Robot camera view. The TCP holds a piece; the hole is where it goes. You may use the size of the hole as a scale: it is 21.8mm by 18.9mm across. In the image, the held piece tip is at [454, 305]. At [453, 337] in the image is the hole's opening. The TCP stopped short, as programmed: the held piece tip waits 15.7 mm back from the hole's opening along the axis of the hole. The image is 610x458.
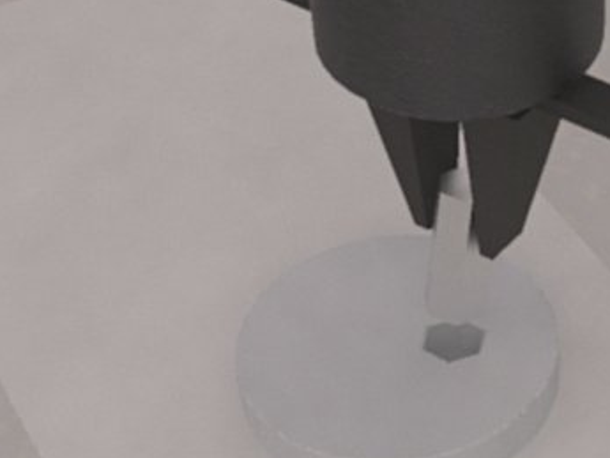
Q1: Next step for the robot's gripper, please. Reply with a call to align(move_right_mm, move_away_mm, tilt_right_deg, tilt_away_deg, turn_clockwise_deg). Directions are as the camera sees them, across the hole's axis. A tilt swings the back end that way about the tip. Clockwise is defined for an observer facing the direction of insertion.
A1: align(-1.1, 1.5, -10, -7, 13)
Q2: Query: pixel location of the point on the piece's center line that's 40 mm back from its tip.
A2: [467, 201]
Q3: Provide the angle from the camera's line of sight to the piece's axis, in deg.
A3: 54 deg
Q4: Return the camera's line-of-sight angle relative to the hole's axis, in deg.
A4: 46 deg
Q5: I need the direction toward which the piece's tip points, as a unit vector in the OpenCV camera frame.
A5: [-0.13, 0.76, 0.64]
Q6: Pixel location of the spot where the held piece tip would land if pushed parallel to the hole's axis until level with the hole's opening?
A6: [457, 340]
